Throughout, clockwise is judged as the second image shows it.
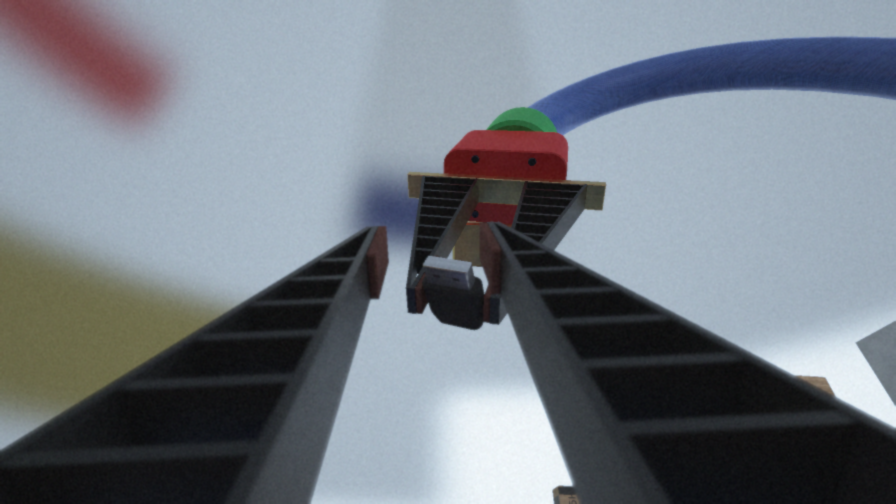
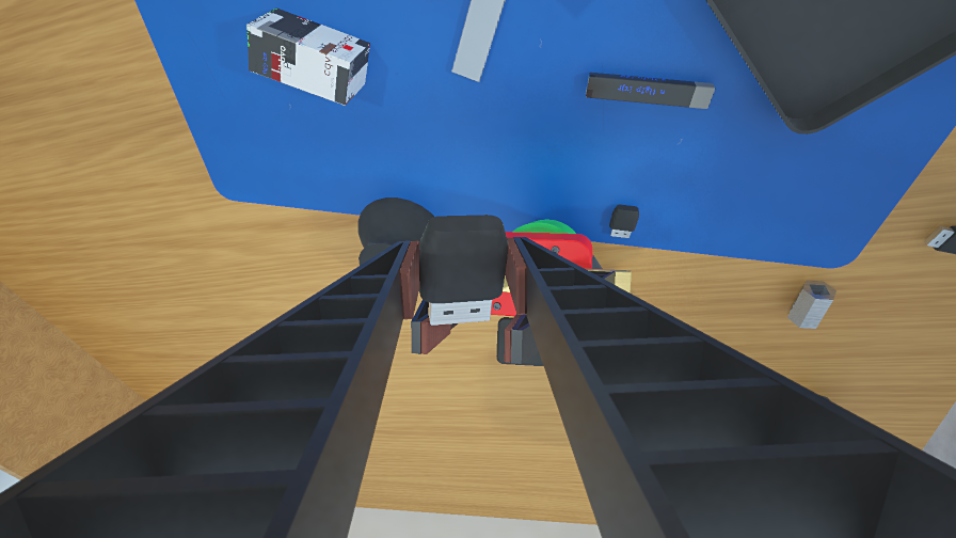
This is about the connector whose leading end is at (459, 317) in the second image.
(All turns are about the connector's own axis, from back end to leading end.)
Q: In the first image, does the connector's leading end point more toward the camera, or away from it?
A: Toward
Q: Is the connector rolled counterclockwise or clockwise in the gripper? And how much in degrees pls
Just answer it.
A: Counterclockwise, 10 deg
